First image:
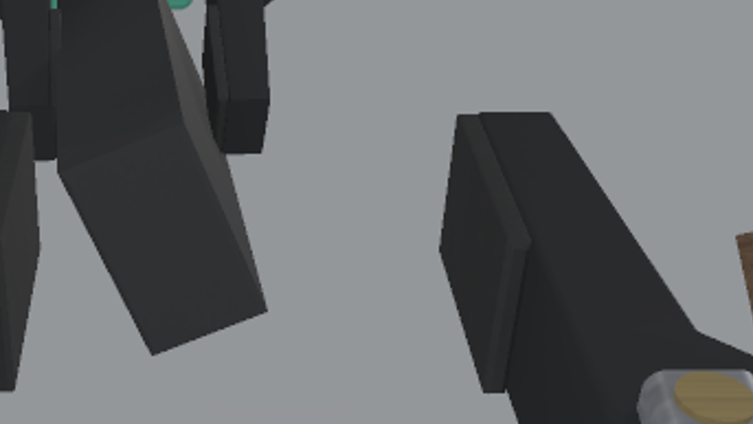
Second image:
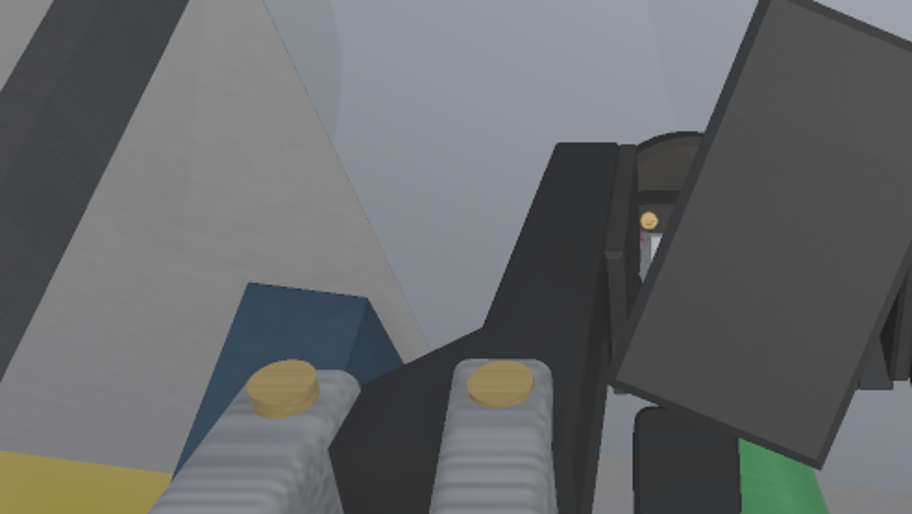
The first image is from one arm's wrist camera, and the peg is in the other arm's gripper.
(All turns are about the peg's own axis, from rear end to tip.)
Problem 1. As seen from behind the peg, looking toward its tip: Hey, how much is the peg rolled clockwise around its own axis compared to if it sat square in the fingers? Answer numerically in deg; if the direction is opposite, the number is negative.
22
